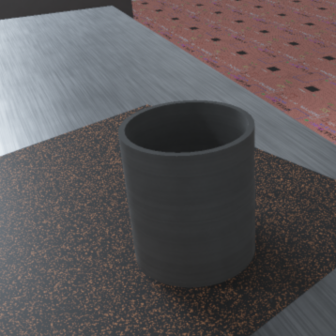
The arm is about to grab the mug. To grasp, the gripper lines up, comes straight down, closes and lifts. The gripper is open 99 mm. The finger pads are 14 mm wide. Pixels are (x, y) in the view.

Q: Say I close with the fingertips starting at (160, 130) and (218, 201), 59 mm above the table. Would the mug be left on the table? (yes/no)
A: no
